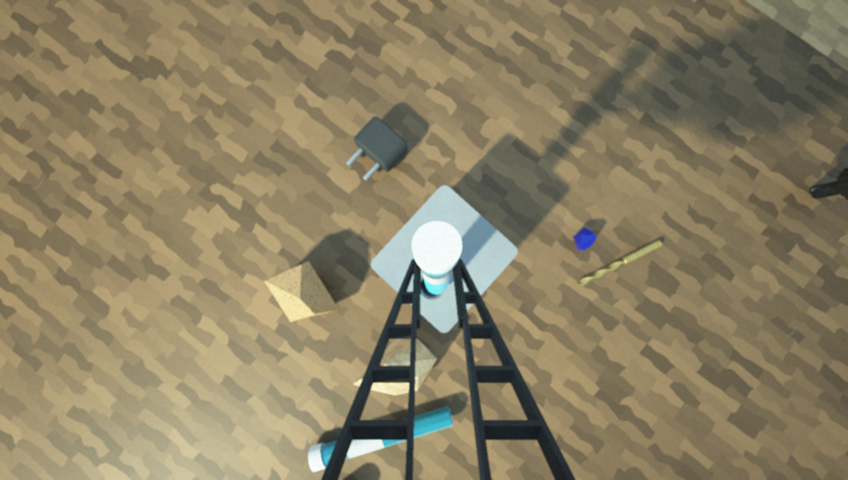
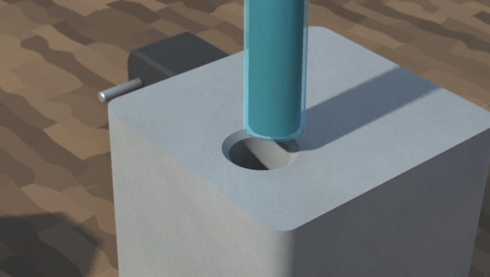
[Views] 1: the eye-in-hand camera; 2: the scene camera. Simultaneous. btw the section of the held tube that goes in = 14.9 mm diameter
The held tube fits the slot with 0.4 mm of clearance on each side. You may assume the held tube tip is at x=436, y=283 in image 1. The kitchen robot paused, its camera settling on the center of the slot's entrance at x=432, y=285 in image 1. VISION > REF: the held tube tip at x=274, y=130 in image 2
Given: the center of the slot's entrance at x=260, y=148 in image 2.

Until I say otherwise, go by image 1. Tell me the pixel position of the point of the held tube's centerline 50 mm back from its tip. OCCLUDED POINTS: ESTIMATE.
x=436, y=272
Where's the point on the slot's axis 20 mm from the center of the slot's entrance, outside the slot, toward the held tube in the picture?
x=432, y=287
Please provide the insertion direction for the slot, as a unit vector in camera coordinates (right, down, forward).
[0.00, 0.08, 1.00]
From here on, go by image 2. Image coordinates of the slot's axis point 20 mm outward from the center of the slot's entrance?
x=262, y=76
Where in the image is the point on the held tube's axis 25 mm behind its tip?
x=276, y=32
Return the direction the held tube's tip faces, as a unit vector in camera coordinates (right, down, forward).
[-0.01, 0.92, 0.40]
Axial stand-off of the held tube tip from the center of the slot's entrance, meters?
0.0042 m
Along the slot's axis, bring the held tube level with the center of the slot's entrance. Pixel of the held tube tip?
x=273, y=145
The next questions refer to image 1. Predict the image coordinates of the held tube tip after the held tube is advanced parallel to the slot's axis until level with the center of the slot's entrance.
x=436, y=282
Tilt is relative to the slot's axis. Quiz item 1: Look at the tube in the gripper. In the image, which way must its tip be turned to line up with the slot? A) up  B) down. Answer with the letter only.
A
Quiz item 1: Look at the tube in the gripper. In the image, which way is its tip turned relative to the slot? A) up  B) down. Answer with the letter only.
B
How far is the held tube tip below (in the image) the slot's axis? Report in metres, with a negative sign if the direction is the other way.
-0.0018
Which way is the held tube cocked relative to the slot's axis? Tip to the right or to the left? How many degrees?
Right, 2°
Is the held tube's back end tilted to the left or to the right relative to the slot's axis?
Left
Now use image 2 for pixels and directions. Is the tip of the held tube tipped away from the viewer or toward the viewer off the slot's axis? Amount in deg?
Toward, 9°
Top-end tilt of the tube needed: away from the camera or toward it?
The top end needs tilting 9° toward the camera.
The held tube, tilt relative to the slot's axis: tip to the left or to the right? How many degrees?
Right, 1°
